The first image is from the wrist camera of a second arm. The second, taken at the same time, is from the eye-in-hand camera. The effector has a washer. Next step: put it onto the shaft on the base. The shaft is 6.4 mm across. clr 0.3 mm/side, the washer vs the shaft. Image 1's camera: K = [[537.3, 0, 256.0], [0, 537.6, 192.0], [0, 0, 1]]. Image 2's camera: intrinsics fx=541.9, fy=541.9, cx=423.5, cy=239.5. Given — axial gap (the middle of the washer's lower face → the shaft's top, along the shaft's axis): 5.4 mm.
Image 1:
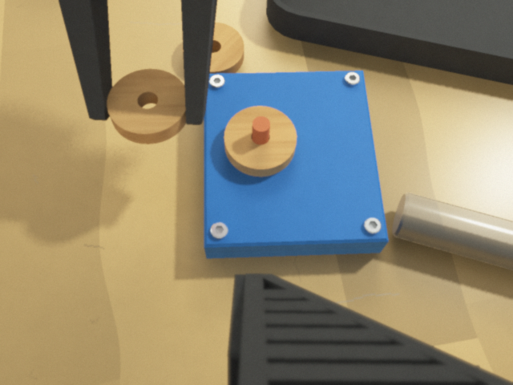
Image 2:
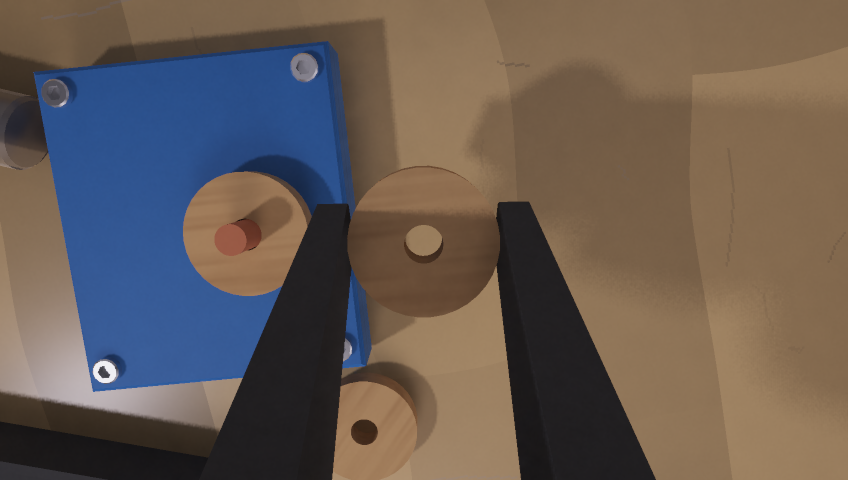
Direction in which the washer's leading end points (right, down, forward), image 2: [0.00, -0.19, 0.98]
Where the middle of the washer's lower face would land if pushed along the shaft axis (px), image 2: (423, 234)
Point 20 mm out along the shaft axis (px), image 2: (186, 255)
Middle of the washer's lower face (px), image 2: (423, 237)
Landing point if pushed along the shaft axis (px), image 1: (153, 120)
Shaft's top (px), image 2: (230, 240)
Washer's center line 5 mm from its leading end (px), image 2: (423, 242)
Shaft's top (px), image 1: (261, 123)
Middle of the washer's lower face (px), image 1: (150, 111)

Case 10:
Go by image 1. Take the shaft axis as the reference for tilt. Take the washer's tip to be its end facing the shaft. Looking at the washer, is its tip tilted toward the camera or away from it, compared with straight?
toward

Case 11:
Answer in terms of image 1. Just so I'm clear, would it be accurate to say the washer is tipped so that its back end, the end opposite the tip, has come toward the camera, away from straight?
No
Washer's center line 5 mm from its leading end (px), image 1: (148, 102)

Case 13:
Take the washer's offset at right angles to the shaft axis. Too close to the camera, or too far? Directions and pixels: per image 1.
Too far.
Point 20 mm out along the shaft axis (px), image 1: (263, 91)

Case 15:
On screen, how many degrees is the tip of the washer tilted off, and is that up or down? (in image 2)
3°, up

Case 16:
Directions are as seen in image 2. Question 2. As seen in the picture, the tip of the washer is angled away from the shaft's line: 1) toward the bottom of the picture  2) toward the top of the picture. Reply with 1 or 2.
2
